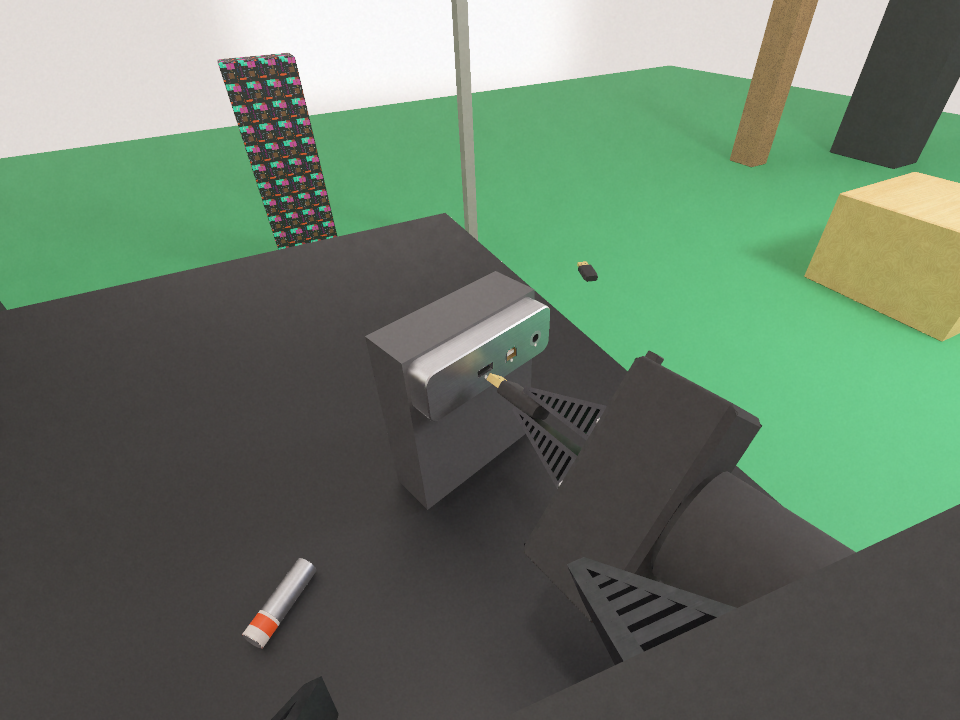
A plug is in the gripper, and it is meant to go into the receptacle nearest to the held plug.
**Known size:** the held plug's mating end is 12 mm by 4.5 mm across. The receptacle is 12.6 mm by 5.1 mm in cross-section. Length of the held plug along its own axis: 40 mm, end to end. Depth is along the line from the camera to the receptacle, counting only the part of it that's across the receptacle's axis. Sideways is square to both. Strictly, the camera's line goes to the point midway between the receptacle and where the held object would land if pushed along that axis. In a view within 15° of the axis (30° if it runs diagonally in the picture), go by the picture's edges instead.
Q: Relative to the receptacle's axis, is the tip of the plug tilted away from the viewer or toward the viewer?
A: away
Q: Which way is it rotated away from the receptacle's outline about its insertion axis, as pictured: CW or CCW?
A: CW
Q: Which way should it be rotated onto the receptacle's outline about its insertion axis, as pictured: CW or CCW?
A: CCW
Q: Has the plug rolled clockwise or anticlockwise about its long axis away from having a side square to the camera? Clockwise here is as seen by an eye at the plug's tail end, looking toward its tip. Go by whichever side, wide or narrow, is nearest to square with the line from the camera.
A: anticlockwise
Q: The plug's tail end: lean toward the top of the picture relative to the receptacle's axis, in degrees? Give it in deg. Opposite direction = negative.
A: -2.5
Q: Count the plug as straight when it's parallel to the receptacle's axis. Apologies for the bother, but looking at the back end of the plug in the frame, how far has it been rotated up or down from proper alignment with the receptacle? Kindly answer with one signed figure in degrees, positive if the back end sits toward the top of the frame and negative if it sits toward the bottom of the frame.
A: -2.5°
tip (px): (494, 378)
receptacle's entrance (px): (485, 370)
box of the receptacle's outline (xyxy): [477, 362, 492, 378]
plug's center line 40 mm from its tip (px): (541, 413)
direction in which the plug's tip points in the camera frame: [-0.63, -0.45, 0.63]
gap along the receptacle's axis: 8.5 mm
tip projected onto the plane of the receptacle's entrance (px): (484, 371)
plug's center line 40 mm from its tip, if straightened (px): (545, 411)
